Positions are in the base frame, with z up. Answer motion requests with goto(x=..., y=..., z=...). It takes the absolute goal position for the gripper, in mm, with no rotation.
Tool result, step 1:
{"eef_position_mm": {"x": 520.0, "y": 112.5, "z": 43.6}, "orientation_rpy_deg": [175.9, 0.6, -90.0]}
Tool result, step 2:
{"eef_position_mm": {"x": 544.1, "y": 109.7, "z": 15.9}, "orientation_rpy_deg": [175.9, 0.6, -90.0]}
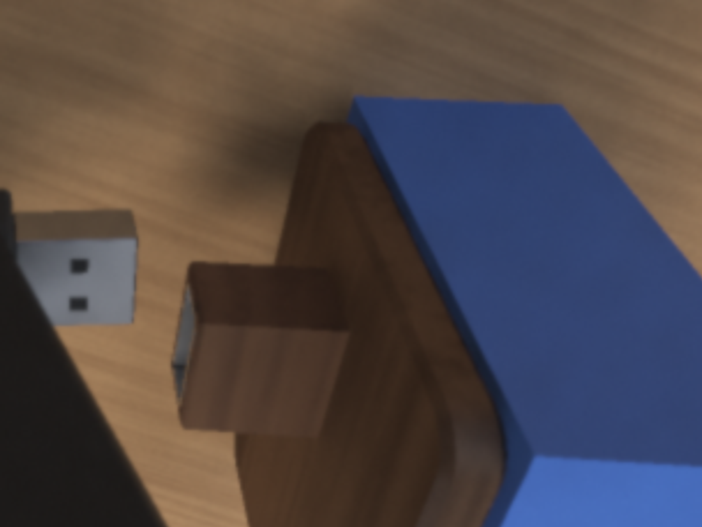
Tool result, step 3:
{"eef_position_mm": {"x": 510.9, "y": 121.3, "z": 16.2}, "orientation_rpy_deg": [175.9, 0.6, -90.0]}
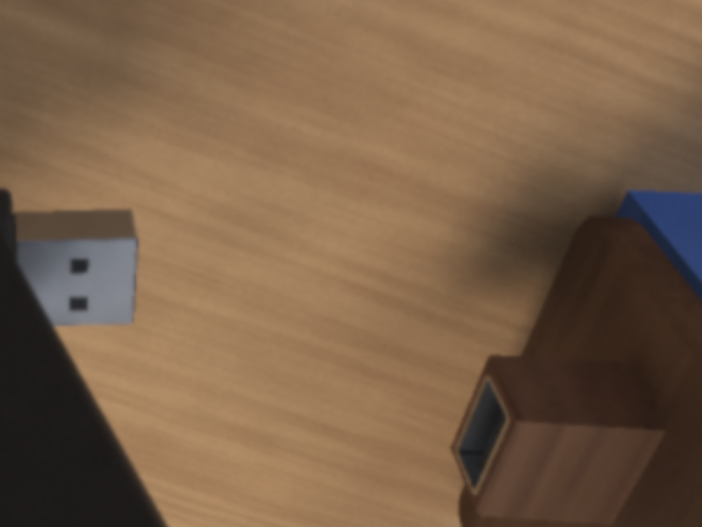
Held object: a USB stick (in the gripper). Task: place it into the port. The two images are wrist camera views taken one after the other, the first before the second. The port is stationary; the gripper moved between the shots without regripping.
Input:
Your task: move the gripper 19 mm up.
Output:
goto(x=510.9, y=121.3, z=35.2)
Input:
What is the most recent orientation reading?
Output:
[175.9, 0.6, -90.0]
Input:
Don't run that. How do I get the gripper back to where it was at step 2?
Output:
goto(x=544.1, y=109.7, z=15.9)
